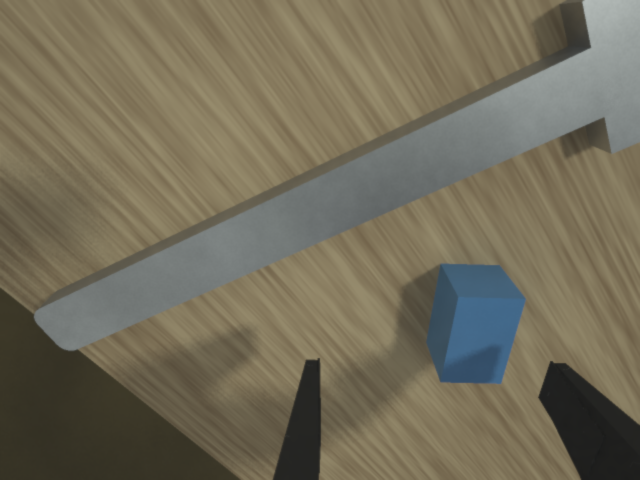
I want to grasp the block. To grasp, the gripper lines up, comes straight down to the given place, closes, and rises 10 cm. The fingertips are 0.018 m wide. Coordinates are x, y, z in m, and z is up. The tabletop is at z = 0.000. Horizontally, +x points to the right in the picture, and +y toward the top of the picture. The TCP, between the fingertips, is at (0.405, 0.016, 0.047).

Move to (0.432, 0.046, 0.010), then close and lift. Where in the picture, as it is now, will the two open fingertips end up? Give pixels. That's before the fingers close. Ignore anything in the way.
(382, 256) and (580, 259)

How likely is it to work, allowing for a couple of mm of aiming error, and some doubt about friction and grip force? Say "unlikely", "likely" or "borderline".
borderline
